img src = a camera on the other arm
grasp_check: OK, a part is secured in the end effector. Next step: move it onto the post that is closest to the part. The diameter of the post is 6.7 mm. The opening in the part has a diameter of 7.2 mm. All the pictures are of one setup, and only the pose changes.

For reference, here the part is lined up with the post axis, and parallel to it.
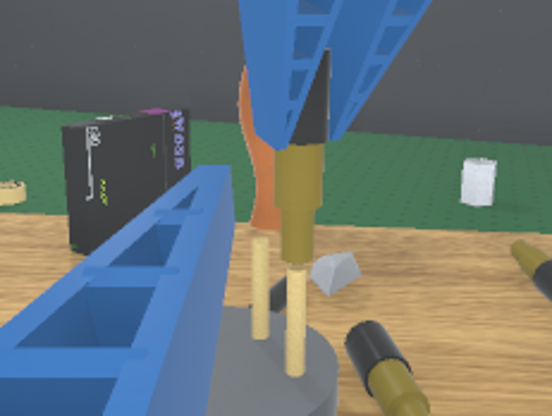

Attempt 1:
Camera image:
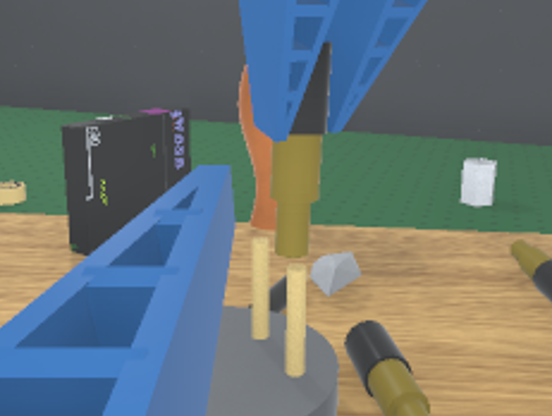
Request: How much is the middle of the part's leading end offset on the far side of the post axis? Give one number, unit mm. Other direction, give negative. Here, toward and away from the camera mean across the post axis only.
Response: -2.1
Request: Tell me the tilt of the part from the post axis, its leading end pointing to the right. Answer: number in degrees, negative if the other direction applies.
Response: -2
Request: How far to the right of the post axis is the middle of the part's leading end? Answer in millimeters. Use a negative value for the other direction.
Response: -1.8
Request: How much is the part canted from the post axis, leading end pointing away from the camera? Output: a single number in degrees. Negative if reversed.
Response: -4
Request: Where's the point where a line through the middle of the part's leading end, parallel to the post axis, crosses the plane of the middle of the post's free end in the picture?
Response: [291, 269]

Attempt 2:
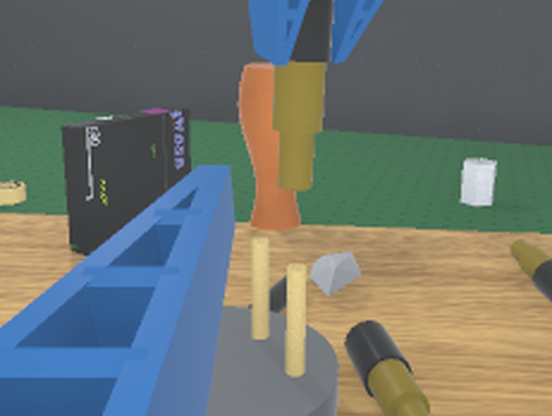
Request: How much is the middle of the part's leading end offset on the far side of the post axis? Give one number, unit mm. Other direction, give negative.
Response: -1.7
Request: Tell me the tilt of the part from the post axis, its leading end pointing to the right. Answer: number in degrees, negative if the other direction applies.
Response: -1
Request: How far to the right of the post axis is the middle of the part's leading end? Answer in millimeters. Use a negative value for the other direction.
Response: -1.1
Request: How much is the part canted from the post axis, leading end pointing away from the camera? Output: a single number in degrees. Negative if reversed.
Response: -1
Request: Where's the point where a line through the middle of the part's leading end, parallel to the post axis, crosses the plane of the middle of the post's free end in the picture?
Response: [293, 269]

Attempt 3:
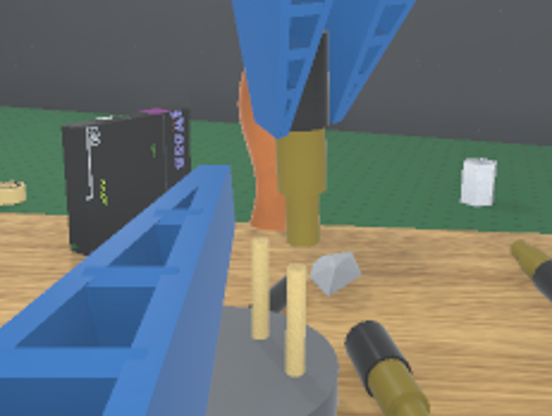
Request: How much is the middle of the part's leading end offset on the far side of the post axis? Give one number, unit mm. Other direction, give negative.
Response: 1.5
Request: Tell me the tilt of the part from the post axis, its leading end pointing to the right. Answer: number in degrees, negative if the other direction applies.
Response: 3
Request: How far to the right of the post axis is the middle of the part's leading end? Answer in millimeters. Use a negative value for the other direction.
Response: 2.0
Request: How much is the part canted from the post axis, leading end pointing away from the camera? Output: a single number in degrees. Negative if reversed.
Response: 5
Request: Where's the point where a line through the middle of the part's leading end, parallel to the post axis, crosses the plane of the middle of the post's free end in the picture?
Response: [302, 265]
